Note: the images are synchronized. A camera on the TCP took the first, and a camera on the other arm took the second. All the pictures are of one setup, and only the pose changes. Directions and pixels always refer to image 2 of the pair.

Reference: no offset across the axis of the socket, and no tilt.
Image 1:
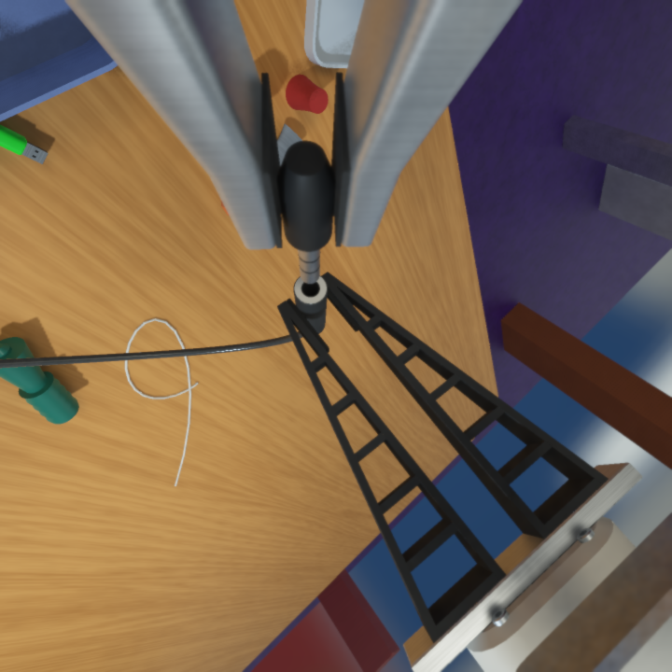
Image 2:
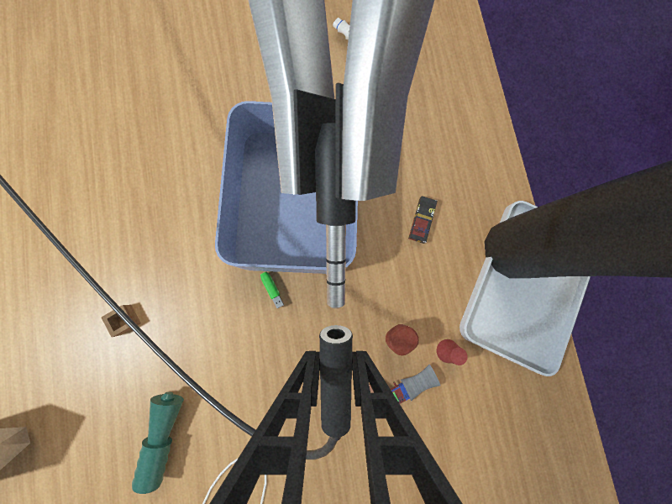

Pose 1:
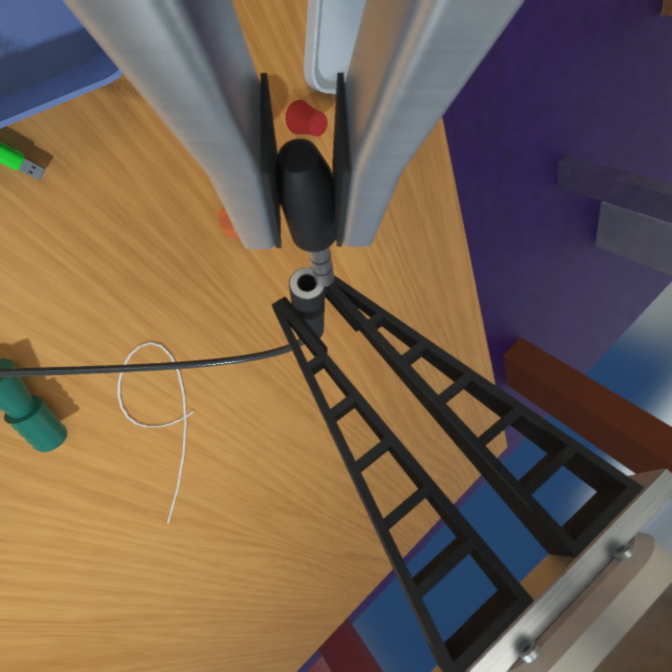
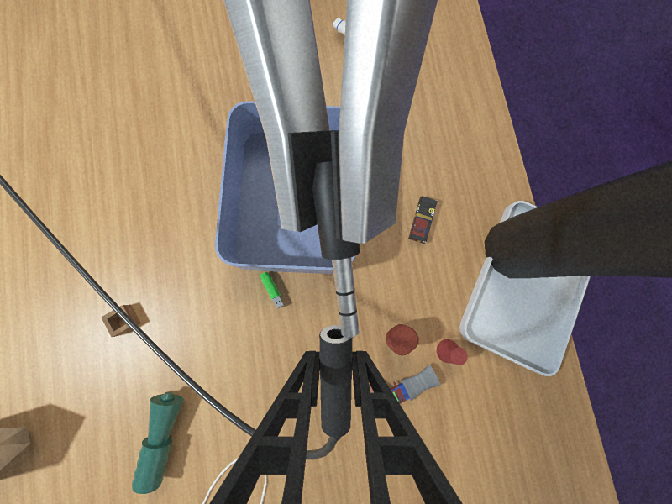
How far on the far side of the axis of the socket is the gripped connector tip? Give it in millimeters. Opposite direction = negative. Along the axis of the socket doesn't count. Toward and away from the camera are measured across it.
-2.8
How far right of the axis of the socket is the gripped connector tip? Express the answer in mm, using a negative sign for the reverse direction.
5.2
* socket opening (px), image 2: [336, 333]

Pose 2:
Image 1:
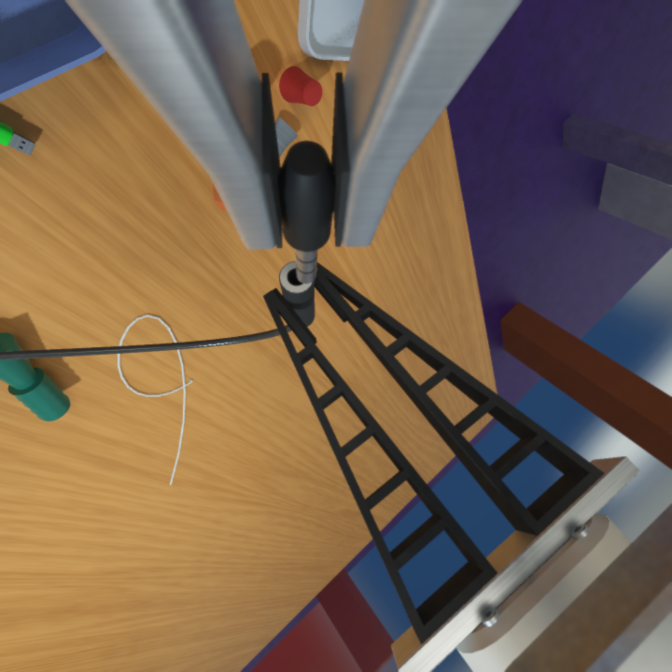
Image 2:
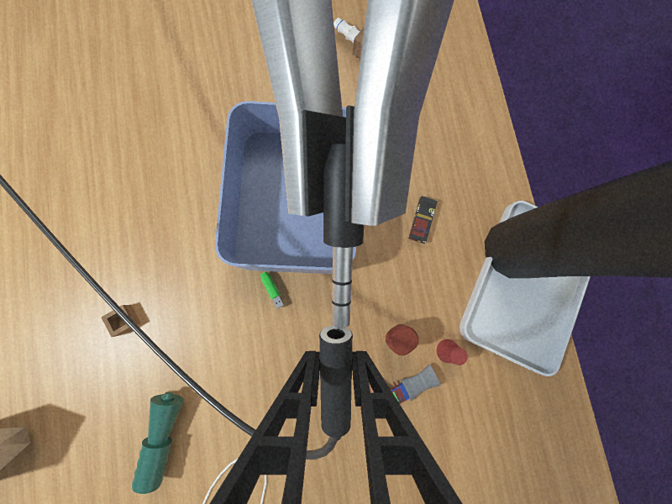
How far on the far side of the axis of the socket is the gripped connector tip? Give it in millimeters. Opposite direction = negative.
-3.7
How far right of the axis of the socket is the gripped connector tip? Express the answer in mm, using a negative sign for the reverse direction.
1.6
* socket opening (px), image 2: [336, 333]
